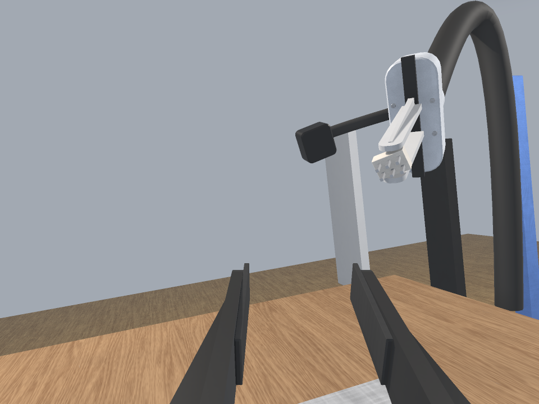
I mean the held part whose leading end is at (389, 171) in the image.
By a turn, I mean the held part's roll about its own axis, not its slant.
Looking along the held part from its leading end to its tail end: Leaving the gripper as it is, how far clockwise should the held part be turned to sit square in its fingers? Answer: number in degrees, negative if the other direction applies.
17
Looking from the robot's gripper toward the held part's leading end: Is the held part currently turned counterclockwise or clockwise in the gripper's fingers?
clockwise
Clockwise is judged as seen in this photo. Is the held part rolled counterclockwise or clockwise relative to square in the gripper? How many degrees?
17 deg counterclockwise
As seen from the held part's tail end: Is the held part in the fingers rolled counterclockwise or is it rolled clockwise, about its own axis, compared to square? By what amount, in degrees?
17 deg clockwise
